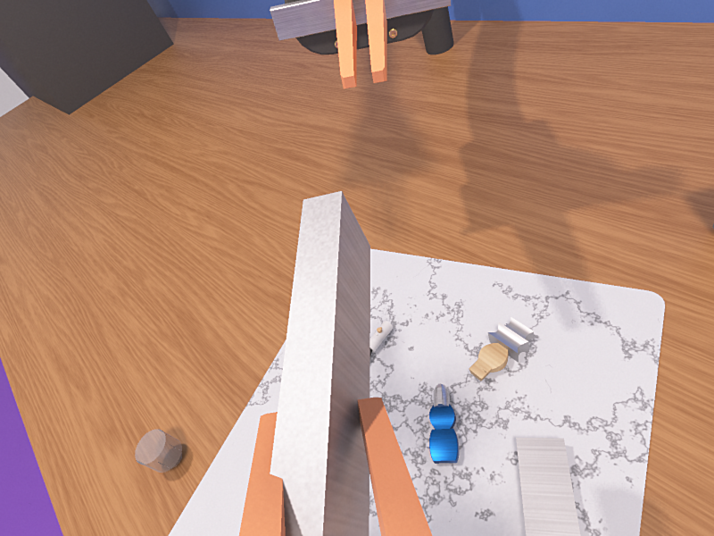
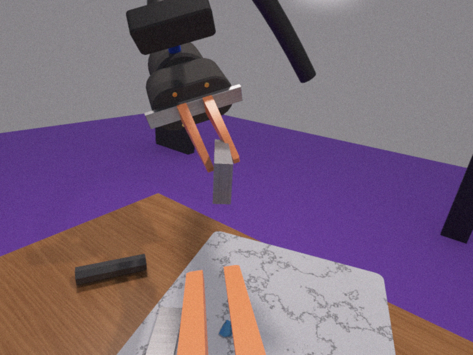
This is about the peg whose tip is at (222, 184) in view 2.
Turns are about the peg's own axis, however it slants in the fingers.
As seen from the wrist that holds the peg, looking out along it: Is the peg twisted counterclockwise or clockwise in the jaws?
counterclockwise

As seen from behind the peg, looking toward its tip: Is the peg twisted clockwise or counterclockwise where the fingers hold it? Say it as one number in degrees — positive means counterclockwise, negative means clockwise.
19.4

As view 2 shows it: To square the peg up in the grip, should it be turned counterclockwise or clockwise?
counterclockwise

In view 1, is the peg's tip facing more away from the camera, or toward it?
away
